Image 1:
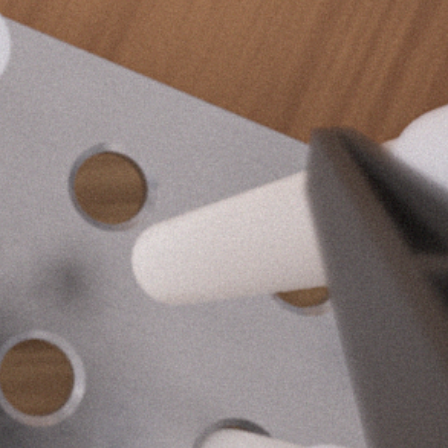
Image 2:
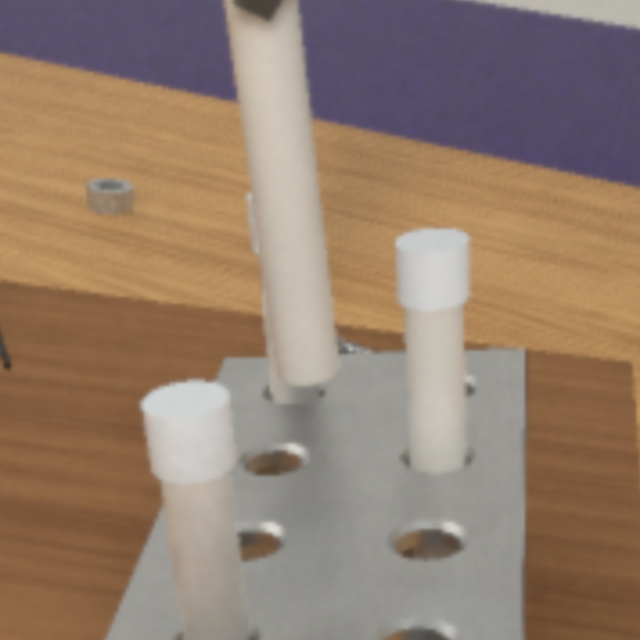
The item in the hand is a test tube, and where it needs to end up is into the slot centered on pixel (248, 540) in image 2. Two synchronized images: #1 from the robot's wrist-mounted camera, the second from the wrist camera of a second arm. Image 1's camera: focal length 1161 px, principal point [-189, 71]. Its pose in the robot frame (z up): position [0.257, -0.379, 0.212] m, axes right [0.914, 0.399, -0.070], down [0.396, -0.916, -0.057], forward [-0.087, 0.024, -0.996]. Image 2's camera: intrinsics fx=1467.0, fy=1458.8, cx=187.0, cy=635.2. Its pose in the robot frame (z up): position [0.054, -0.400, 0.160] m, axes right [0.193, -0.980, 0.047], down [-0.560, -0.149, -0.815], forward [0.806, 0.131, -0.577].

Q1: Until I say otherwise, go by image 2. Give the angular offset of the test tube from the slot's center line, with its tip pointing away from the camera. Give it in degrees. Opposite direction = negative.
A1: -2

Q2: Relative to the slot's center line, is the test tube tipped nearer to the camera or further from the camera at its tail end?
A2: Further

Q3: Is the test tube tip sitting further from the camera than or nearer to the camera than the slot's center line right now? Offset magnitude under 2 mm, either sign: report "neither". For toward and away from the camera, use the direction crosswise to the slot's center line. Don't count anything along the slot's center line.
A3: Further

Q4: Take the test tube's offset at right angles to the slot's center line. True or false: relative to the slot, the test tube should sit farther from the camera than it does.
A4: False

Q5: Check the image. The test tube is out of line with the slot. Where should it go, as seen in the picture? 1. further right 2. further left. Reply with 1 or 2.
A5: 2
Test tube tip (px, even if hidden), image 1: [171, 263]
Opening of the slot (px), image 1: [113, 186]
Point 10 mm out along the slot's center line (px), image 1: [128, 179]
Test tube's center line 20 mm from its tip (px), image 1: [226, 249]
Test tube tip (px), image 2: [308, 374]
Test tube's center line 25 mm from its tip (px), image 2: [291, 240]
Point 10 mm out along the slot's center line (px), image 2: [243, 494]
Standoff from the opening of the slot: 31.9 mm
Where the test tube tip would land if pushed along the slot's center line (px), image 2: [320, 526]
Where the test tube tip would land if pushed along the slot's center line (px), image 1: [113, 272]
